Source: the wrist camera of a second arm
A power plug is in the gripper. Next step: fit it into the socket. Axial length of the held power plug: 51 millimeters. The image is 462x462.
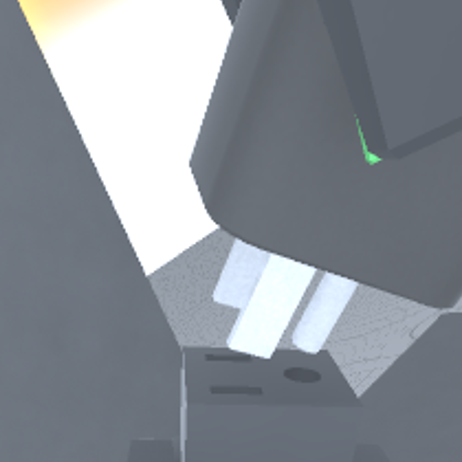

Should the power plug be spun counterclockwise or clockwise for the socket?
Clockwise

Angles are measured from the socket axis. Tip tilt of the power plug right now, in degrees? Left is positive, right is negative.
+19°

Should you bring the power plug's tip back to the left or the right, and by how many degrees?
The right, 19°

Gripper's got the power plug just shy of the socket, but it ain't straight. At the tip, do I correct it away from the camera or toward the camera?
Toward

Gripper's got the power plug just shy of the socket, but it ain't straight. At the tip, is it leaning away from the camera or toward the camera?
Away
